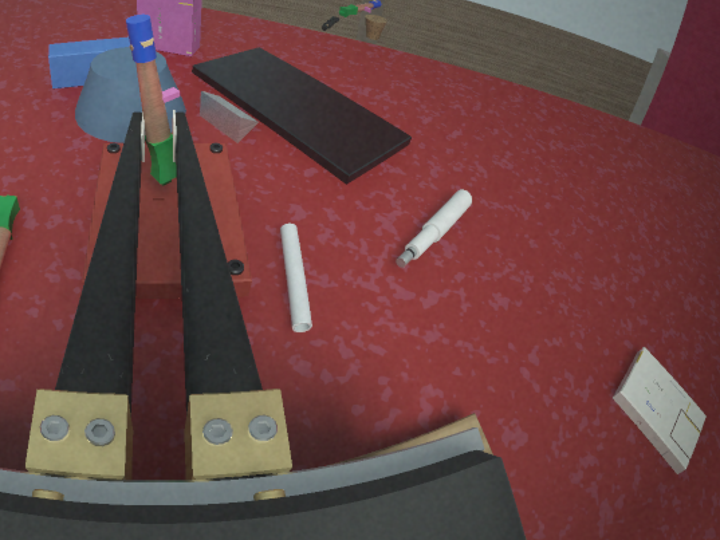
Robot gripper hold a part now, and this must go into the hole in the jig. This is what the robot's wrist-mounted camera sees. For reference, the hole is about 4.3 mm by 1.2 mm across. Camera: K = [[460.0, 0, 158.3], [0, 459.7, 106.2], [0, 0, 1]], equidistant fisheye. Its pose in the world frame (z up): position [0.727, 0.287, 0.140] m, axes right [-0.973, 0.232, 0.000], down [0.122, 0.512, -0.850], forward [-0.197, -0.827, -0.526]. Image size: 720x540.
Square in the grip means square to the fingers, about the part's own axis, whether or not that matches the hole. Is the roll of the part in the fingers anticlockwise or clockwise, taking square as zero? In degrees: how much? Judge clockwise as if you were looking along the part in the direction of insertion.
Can't tell exactly from this view: probably between 3° clockwise and 43° anticlockwise. I'd look again from closer, or from another side.
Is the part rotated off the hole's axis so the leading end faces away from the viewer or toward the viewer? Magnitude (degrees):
1° toward
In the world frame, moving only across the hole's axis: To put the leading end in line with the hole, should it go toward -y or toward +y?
-y
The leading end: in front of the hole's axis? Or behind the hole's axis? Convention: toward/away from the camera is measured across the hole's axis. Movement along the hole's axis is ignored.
In front
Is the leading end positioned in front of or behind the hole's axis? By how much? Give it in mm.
3.1 mm in front
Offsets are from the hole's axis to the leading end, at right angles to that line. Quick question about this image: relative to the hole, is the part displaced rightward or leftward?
It's displaced rightward.
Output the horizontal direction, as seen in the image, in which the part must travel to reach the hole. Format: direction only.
left
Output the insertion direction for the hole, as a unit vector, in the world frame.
[0.00, 0.00, -1.00]
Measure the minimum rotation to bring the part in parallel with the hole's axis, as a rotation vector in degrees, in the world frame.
[-3, -8, 0]
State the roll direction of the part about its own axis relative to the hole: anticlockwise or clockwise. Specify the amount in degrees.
Hard to tell from this view: somewhere between 11° anticlockwise and 58° anticlockwise. A closer look or another angle would help.
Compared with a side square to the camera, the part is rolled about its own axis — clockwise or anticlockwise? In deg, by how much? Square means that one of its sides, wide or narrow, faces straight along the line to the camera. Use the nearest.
Hard to tell from this view: somewhere between 4° anticlockwise and 51° anticlockwise. I'd look again from closer, or from another side.
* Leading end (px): [166, 183]
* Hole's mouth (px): [158, 199]
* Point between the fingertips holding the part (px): [158, 123]
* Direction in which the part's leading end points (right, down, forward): [0.14, 0.85, 0.50]
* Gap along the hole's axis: 11.5 mm
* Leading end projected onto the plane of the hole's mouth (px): [166, 204]
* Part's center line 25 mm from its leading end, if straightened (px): [167, 130]
